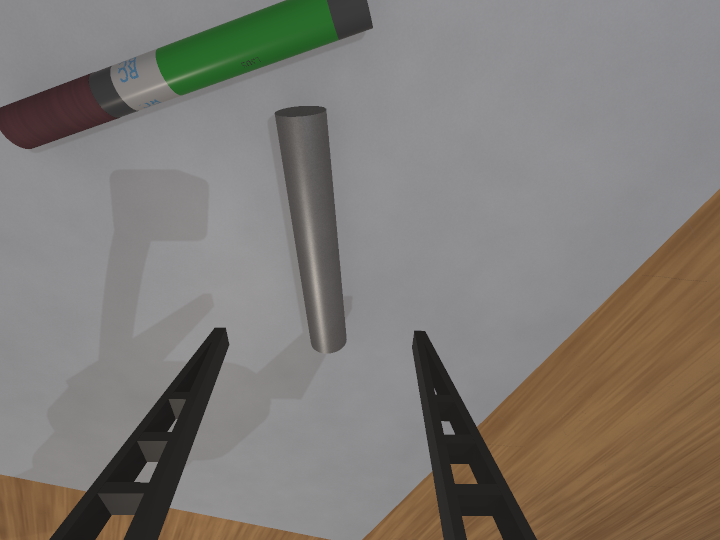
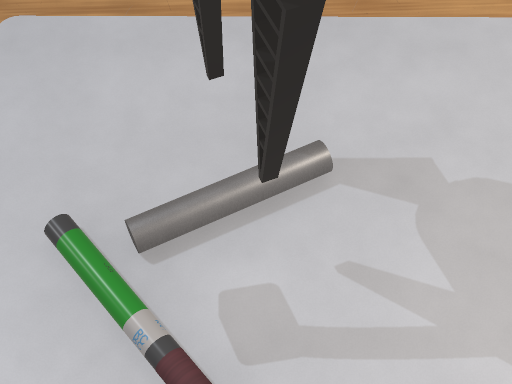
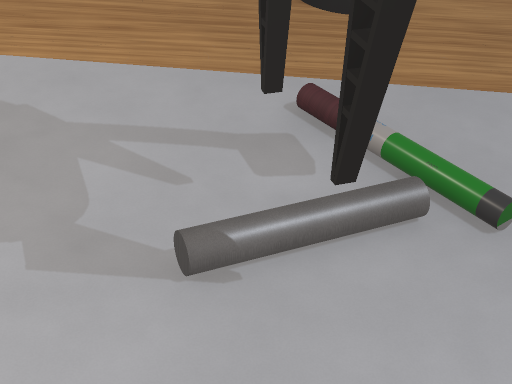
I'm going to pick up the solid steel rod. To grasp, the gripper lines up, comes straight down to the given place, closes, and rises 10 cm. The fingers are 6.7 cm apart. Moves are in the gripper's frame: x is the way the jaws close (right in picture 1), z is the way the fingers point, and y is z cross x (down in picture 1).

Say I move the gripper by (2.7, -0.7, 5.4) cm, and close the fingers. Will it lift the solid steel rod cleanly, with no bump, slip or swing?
No
